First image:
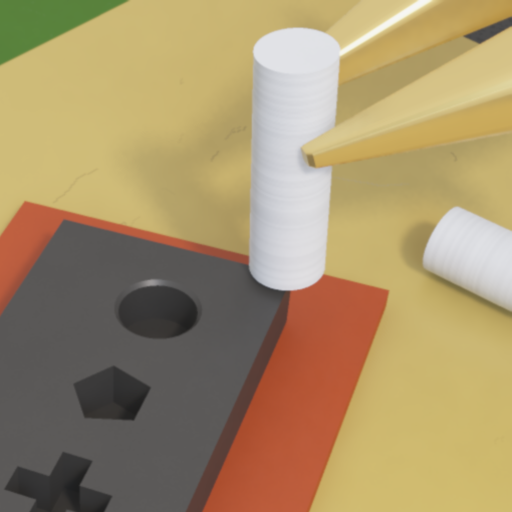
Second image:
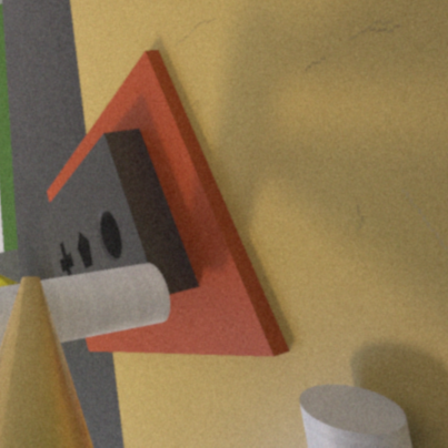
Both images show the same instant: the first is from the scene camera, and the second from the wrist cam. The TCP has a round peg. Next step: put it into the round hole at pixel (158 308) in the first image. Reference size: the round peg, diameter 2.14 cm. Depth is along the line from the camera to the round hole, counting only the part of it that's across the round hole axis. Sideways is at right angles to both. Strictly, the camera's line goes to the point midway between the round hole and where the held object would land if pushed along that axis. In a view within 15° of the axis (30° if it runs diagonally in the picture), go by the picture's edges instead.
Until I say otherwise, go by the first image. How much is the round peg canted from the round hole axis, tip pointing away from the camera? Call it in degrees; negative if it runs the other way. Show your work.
If it were straight, the round peg would be seen about 50° from end-on
It's seen about 50° from end-on
Its rear end leans 50 - 50 = 0°
Answer: 0
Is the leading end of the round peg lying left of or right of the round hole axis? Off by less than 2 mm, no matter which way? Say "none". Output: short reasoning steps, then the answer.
Tip at (286, 265), round hole at (158, 308)
Gap along the axis ≈ 2.2 mm
Pushed straight in, it lands at (286, 271)
Its miss has a component of 124.4 px right
Scale that way ≈ 3.55 px/mm
Offset = 124.4 / 3.55 = 35.0 mm
Answer: right
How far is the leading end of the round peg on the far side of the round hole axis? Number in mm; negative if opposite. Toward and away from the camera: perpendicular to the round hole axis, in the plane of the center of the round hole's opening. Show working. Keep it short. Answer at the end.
The first image: tip at (286, 265), round hole at (158, 308)
The second image: tip at (153, 292), round hole at (108, 235)
Let g be the gap along the axis, d the offset away from the first image's camera, and s the offset to the right in the first image
s ≈ 35.1 mm
In the first image it looks 13.7 mm out along the axis: 0.74 g + 0.68 d - 0.04 s = 13.7
In the second image it looks -11.4 mm out along the axis: 0.91 g - 0.38 d - 0.17 s = -11.4
Solving: g = 2.3 mm, d = 19.7 mm
Answer: 19.7
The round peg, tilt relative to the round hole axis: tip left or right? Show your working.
Tip at (286, 265)
50 mm back along its center line: (293, 119)
If it were straight, that would be at (305, 120)
The difference has a component of 12.0 px left
At about 3.89 px/mm, that's 12.0 / 3.89 = 3.1 mm
Its rear end leans asin(3.1 / 50) = 4° that way, so its tip points right
Answer: right
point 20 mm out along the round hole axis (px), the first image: (160, 254)
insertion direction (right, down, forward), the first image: [0.04, 0.71, 0.71]
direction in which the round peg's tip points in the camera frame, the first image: [0.10, 0.72, 0.69]
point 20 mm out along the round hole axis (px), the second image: (69, 243)
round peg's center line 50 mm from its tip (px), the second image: (25, 315)
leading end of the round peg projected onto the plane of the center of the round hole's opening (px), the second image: (158, 290)
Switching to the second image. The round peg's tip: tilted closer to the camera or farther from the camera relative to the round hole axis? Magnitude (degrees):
closer, 1°
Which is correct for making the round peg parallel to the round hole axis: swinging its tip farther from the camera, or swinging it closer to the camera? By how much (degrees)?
farther, 1°
